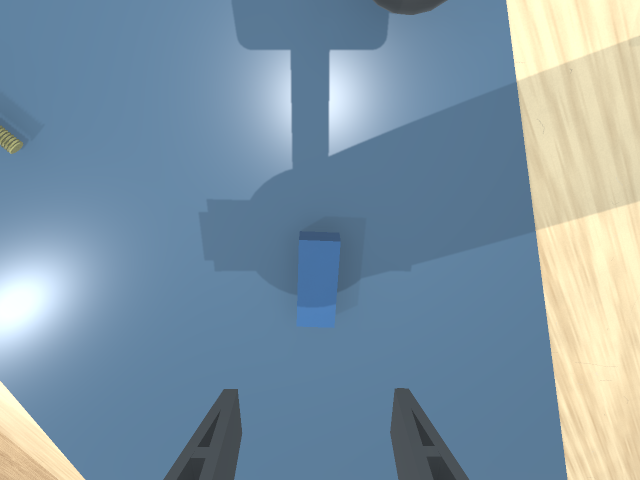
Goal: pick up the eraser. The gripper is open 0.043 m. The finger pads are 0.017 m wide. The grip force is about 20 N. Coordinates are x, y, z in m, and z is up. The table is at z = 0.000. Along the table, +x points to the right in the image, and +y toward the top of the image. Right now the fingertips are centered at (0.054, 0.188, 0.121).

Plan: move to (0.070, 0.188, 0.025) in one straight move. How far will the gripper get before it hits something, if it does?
All the way

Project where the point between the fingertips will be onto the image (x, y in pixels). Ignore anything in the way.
(348, 258)

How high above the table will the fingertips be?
0.025 m
